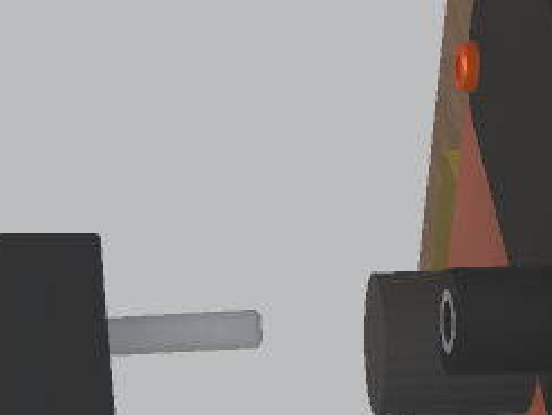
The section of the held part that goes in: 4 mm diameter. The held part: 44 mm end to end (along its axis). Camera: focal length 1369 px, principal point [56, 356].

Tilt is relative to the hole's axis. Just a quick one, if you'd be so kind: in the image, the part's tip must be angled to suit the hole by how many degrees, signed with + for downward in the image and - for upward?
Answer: +2°

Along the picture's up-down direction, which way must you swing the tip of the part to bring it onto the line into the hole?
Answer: Downward

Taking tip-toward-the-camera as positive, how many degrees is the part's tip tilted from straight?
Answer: 6 degrees
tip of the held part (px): [261, 328]
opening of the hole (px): [447, 321]
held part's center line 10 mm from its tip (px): [164, 333]
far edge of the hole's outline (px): [443, 321]
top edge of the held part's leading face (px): [260, 315]
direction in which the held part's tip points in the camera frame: [0.98, -0.05, -0.18]
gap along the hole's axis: 18.9 mm
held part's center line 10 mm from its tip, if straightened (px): [163, 331]
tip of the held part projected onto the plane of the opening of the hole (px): [450, 323]
